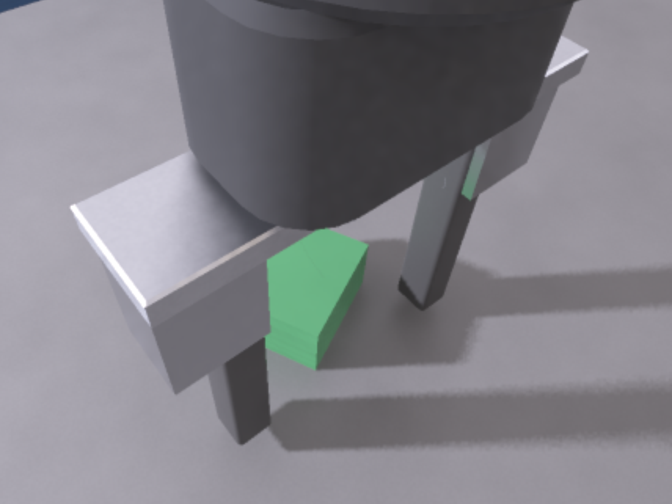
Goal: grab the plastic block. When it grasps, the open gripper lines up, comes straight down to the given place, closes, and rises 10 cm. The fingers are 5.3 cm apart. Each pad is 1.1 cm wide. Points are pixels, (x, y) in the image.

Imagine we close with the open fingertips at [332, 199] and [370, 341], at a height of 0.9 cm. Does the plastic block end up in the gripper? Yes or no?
No
